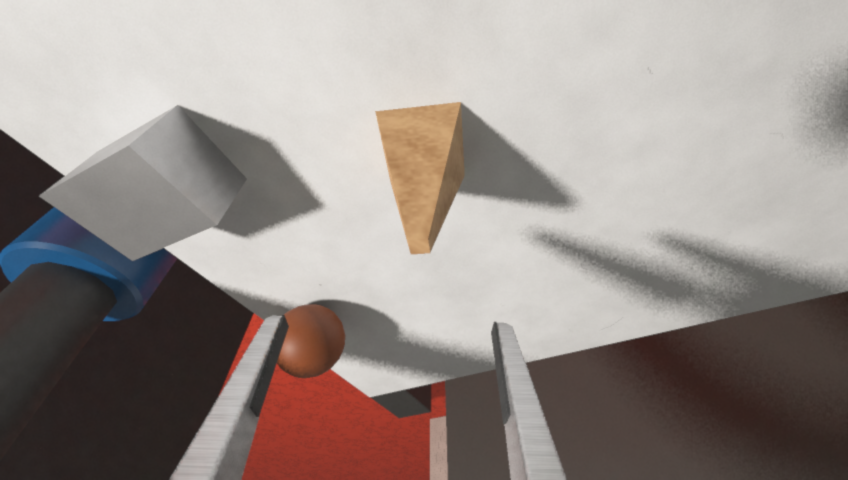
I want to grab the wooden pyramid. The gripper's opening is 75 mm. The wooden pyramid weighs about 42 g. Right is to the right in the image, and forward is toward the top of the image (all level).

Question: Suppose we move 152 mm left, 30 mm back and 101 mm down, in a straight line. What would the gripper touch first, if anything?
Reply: The solid steel block

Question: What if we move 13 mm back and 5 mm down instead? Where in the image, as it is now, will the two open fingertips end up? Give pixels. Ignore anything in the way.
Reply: (299, 328) and (486, 334)

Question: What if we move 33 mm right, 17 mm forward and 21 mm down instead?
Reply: (378, 249) and (578, 255)

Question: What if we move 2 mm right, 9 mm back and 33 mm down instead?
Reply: (318, 270) and (486, 276)

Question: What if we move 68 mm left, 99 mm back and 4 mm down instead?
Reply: (213, 415) and (347, 419)

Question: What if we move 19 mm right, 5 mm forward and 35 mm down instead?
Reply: (352, 245) and (527, 251)

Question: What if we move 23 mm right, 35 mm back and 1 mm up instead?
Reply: (361, 370) and (536, 375)

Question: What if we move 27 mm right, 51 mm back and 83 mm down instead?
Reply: (389, 256) and (509, 260)

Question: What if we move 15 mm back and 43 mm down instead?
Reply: (321, 262) and (477, 267)
